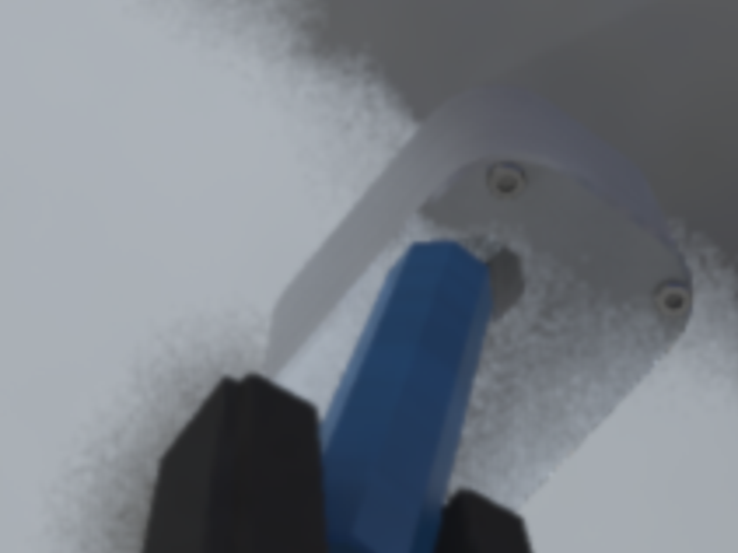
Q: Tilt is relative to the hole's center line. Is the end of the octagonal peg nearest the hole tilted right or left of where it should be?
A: right
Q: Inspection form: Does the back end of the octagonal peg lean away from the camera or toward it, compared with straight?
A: The back end leans 6° toward the camera.
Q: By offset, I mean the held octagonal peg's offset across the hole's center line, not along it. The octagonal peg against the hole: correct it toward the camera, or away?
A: away
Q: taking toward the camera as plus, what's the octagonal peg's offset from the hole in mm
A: +12.3 mm
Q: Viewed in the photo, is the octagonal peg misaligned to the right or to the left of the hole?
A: Left
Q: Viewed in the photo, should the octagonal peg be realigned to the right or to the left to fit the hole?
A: Right
